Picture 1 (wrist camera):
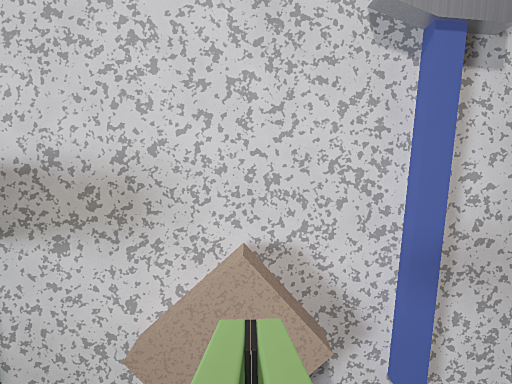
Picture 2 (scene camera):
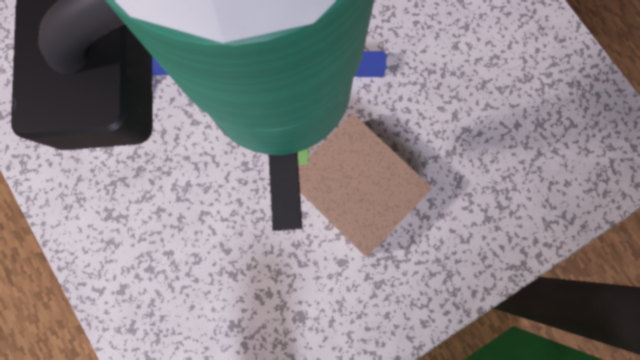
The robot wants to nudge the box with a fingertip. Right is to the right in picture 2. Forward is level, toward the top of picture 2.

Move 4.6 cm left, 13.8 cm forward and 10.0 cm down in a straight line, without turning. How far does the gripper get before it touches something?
All the way
